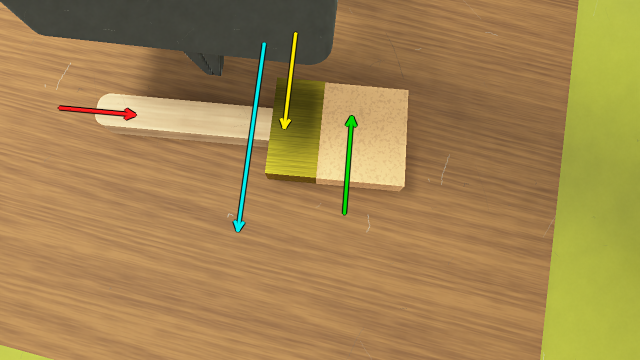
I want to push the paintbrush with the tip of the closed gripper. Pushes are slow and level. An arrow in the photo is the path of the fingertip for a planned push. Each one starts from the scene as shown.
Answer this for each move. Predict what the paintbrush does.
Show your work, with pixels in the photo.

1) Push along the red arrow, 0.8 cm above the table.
Center of mass: [284, 129]
Path: [60, 107] to [134, 114]
The line of the push goes through the center of mass.
That leaves almost no lever to turn it.
Answer: It slides along with almost no turn.

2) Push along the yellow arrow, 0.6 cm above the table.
Center of mass: [284, 129]
Path: [295, 33] to [284, 127]
The line of the push goes through the center of mass.
That leaves almost no lever to turn it.
Answer: It slides along with almost no turn.
